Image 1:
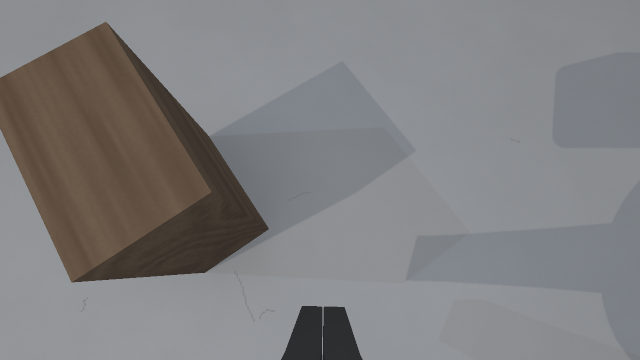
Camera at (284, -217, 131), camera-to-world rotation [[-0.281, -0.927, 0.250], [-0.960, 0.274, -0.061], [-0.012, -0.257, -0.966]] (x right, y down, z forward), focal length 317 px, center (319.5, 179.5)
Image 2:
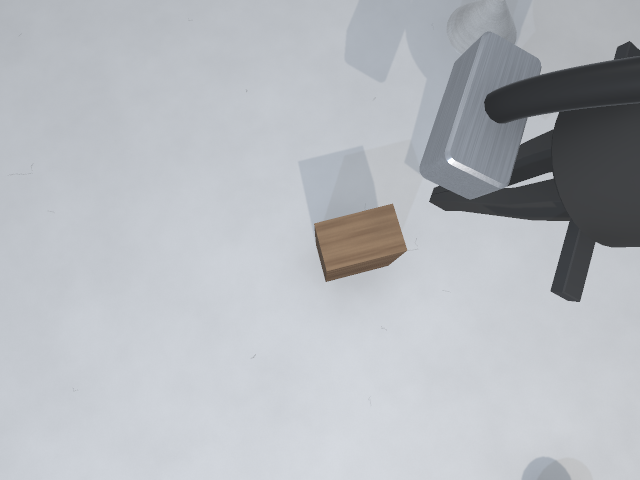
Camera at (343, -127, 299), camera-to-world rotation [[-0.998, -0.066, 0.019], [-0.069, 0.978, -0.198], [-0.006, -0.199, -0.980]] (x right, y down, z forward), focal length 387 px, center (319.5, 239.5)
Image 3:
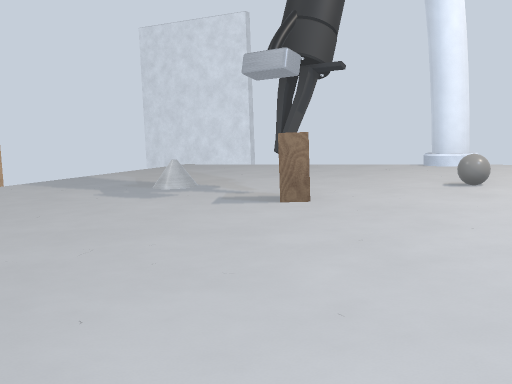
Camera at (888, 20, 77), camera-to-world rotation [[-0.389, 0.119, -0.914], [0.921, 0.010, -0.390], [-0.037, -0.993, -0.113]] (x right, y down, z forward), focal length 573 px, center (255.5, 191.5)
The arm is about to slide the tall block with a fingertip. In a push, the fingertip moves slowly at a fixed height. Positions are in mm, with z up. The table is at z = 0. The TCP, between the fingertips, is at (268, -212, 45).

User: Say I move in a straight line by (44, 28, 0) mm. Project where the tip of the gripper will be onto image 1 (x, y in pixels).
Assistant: (182, 198)

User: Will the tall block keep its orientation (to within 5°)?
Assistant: Yes

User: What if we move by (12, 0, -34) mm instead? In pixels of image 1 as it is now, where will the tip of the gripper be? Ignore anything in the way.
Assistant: (314, 279)

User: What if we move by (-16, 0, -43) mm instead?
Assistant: (335, 356)

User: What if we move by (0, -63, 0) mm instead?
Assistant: (554, 261)

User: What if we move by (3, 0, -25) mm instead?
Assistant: (320, 309)

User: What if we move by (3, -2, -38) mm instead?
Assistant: (325, 303)

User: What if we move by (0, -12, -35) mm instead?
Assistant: (353, 303)
